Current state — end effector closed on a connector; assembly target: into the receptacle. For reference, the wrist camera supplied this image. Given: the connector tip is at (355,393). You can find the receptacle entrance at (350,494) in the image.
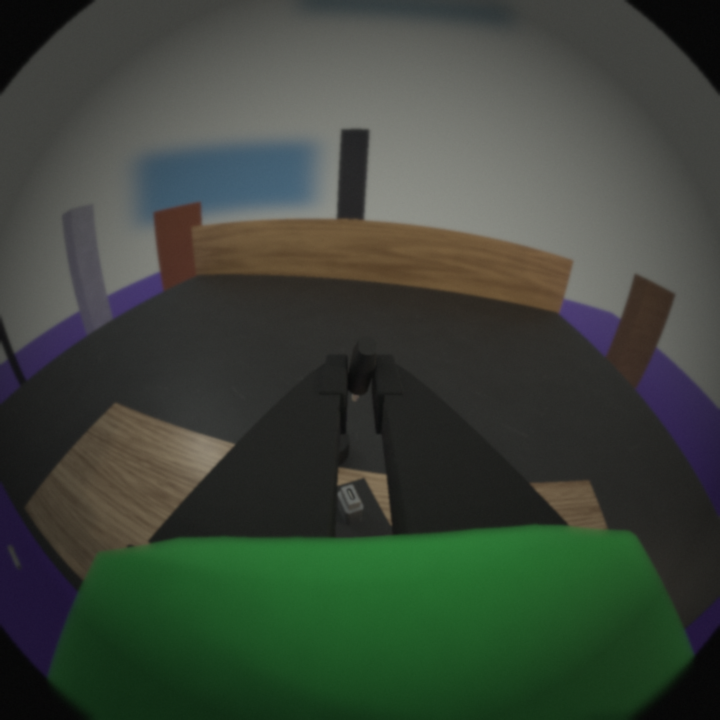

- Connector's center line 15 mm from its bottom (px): (360,370)
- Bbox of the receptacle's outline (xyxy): [346, 488, 355, 500]
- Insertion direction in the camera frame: [-0.05, 0.85, 0.52]
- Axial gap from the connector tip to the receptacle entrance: 77 mm
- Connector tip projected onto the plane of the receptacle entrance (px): (349,491)
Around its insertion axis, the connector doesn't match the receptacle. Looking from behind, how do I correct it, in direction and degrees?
Counter-clockwise by 22°
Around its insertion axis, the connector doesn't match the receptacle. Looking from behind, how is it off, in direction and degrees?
Clockwise by 22°
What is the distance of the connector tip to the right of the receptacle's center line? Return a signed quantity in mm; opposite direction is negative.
-1
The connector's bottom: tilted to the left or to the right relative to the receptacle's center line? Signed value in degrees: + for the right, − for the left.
-7
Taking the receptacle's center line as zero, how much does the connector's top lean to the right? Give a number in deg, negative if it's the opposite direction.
7
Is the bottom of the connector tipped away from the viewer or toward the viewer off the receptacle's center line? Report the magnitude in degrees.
Away, 16 deg
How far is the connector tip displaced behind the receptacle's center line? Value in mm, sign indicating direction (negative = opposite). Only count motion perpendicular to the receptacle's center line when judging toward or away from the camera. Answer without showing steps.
2
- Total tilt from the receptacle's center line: 18 deg
